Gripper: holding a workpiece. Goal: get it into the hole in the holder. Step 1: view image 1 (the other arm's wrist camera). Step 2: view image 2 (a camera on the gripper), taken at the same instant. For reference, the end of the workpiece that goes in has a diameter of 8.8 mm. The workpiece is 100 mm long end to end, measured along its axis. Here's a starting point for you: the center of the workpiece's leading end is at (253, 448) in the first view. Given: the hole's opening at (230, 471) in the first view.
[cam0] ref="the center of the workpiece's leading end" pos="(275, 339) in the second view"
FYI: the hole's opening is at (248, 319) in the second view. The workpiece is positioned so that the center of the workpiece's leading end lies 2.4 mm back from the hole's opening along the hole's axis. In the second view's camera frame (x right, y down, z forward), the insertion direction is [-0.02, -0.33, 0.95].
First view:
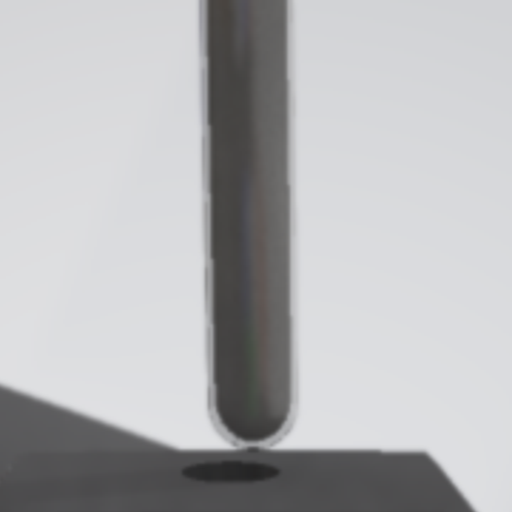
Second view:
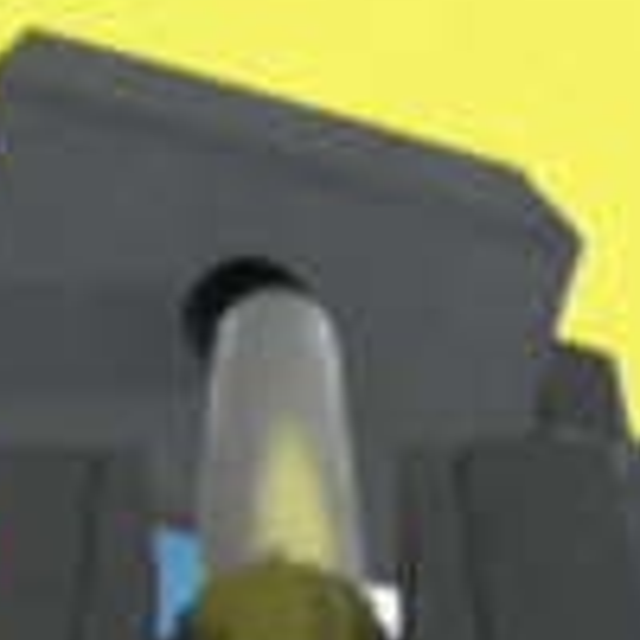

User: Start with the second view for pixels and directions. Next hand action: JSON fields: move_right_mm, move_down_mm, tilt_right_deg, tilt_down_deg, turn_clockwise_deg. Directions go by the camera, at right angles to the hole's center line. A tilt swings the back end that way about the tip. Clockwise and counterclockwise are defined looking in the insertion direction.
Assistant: {"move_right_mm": -2.0, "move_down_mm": -1.1, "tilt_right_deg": 1, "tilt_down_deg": 0, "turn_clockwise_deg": 0}

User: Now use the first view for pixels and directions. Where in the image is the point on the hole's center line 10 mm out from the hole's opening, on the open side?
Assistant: (230, 372)

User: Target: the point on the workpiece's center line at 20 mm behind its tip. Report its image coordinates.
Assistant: (250, 245)

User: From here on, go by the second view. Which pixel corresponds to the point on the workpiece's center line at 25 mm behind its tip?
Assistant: (276, 405)

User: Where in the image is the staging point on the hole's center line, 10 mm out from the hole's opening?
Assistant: (249, 342)

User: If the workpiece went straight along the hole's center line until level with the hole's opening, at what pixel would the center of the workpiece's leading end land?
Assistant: (274, 333)

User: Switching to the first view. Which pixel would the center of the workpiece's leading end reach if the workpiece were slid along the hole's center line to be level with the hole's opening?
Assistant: (253, 472)

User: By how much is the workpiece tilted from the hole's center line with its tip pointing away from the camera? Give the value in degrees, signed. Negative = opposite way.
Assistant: 0

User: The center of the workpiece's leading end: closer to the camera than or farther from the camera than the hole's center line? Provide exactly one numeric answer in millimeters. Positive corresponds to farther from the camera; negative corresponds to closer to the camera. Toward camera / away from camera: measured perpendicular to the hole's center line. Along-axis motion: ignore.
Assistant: 0
